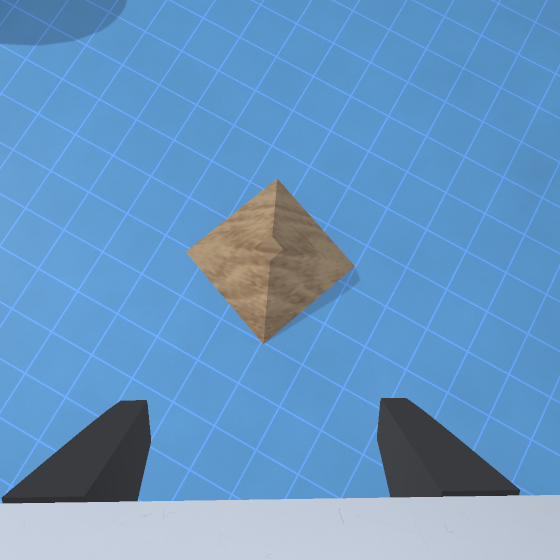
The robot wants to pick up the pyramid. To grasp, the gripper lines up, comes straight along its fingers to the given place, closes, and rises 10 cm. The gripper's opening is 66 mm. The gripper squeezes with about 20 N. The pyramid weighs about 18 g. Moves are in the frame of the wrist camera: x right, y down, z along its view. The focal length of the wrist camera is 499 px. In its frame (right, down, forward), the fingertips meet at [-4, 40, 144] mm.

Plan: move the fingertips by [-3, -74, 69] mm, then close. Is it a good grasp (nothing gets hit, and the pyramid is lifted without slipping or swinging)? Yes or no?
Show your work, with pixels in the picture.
Open fingertips: [184, 199] and [339, 200]
Their height above the table: 33 mm
Way in: clear.
Between the pads: nothing. They close 14 mm to the side of it.
Answer: No

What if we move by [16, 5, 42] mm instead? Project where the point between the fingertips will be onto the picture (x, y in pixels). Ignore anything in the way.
[311, 401]

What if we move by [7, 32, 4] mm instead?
[287, 524]

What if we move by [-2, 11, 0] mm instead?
[259, 458]

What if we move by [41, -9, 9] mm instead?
[399, 382]
